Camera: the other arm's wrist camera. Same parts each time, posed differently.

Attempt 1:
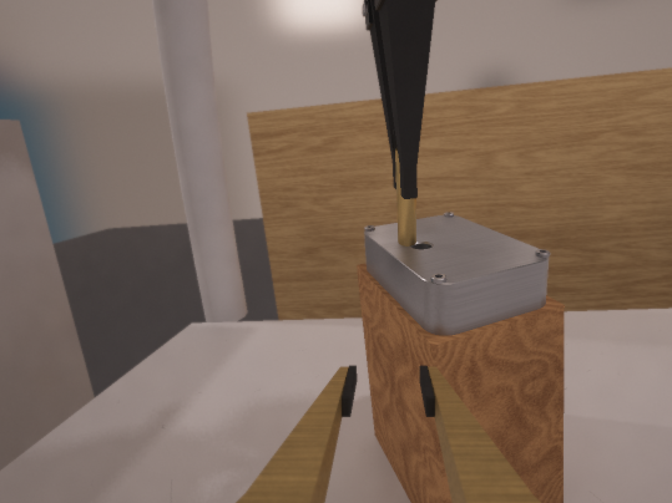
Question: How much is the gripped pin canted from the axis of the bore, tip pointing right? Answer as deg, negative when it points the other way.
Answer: -1

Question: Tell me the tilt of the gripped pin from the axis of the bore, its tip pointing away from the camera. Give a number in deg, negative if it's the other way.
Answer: 10

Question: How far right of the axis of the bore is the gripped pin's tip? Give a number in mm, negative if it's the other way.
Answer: -8.1
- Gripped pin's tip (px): (407,241)
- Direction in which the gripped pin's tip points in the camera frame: [0.04, 0.90, 0.44]
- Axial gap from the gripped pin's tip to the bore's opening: 1.1 mm

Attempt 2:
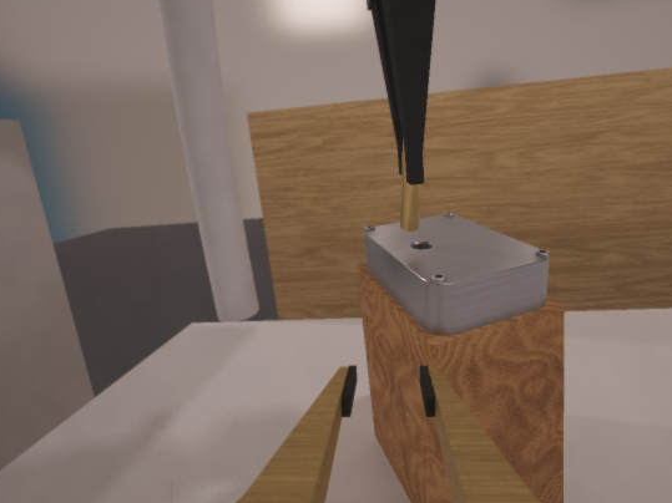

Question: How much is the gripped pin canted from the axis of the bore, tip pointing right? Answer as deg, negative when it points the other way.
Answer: -4

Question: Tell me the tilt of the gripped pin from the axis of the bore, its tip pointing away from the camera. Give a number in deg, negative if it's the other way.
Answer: 18

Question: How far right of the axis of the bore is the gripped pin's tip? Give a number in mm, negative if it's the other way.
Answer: -6.3
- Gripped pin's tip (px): (409,226)
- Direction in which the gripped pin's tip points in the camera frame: [0.00, 0.83, 0.56]
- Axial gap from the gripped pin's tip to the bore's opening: 10.6 mm

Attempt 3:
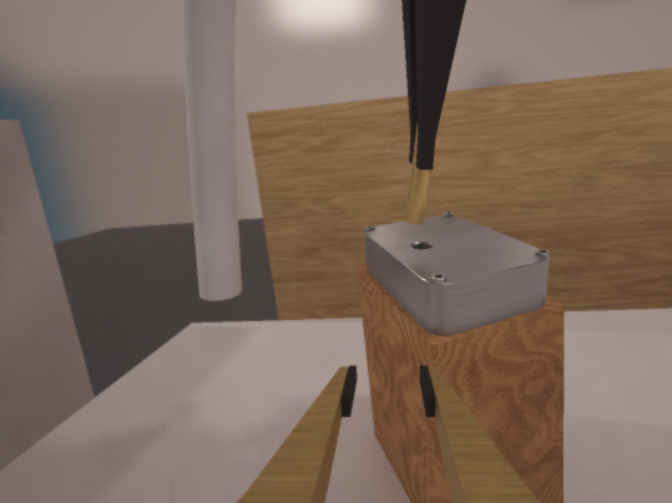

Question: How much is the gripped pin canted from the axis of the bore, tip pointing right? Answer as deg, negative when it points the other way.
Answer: -9

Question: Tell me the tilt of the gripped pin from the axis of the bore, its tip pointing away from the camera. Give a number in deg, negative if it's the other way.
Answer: 2

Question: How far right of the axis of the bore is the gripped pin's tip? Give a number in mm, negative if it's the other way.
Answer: -3.6
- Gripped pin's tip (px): (414,221)
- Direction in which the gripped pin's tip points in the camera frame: [-0.10, 0.94, 0.32]
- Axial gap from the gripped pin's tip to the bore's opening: 14.3 mm

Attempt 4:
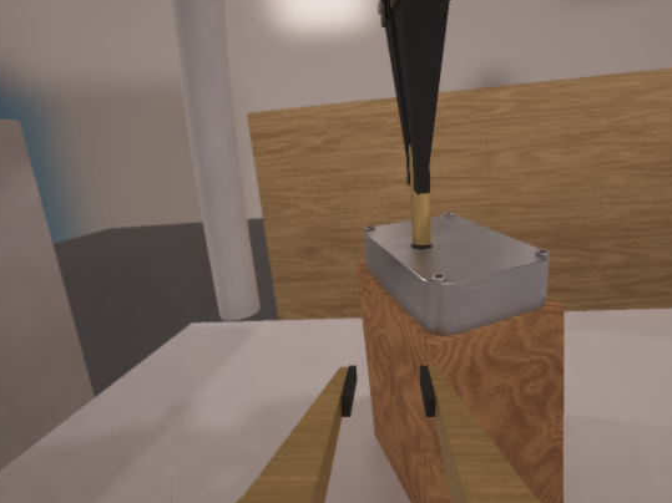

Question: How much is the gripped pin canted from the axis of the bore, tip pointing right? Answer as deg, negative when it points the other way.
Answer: 0

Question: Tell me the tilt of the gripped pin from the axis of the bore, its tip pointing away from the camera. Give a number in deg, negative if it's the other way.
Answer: 0

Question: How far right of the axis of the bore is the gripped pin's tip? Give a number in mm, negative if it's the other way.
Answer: 0.0
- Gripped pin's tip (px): (421,242)
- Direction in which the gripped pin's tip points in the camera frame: [0.05, 0.96, 0.28]
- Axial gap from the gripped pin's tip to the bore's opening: 1.9 mm

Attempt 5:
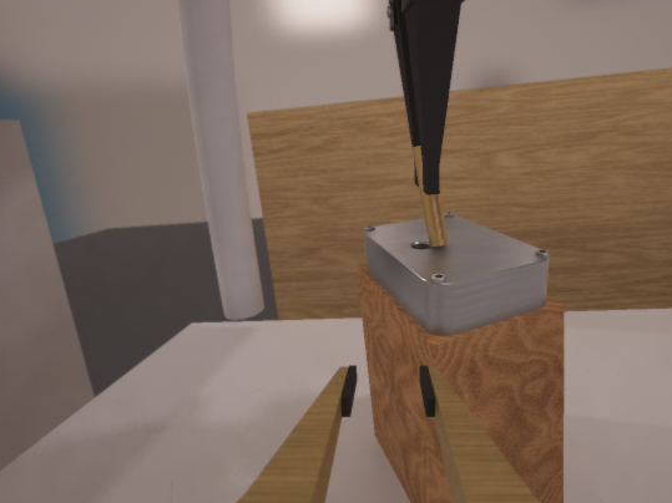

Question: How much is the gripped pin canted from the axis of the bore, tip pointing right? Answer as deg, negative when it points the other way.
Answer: 9

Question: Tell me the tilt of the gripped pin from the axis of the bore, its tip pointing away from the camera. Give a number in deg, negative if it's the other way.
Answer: -9

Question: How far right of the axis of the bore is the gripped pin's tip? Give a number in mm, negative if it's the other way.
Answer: 9.5
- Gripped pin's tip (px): (439,244)
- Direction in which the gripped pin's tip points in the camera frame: [0.19, 0.98, 0.10]
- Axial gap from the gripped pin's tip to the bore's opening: 1.6 mm

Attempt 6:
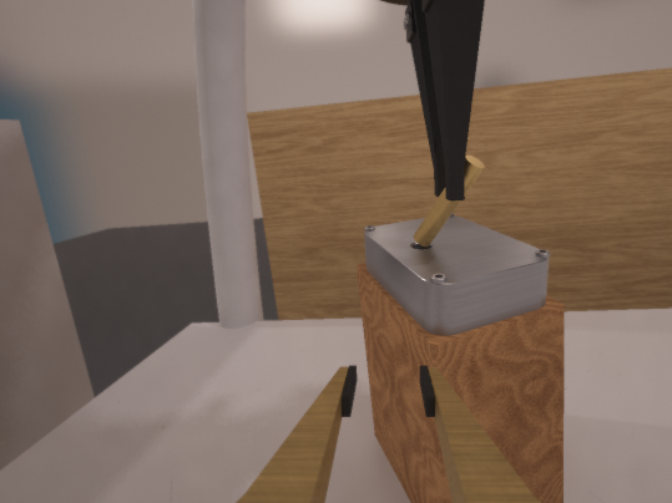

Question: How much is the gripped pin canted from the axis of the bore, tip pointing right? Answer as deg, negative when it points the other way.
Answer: -30

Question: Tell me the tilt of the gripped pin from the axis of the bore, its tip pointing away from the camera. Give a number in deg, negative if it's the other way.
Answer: 19

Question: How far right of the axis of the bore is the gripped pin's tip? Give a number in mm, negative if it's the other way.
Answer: 0.0
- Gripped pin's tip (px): (421,239)
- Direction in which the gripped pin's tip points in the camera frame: [-0.42, 0.72, 0.55]
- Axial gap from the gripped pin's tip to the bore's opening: 3.1 mm

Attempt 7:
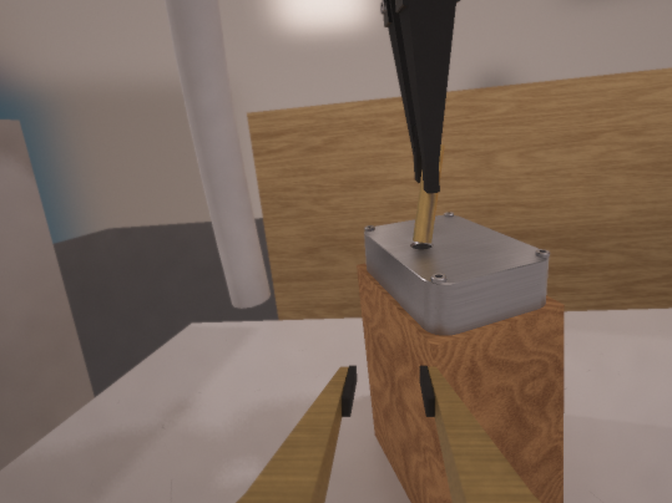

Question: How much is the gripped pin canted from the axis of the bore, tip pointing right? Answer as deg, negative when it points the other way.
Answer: -9

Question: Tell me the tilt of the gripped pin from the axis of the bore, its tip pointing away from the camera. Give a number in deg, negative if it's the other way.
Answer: -19

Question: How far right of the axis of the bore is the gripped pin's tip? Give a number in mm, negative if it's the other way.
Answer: 0.1
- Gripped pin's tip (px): (422,242)
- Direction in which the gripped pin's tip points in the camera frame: [-0.14, 0.99, -0.03]
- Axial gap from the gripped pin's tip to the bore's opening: 3.3 mm

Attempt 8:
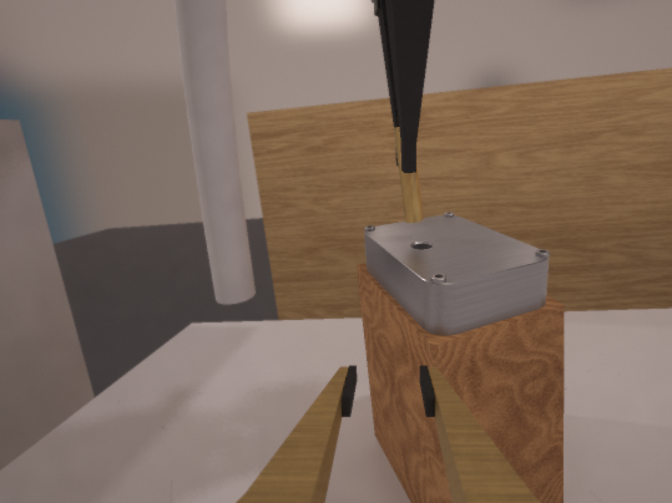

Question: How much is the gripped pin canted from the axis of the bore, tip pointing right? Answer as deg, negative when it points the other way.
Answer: 5

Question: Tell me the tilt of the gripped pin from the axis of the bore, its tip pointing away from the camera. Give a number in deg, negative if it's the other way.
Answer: -1

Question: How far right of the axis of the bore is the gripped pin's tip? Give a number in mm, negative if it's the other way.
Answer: -4.0
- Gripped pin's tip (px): (414,220)
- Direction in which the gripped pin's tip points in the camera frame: [0.13, 0.96, 0.25]
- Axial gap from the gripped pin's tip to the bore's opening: 10.5 mm
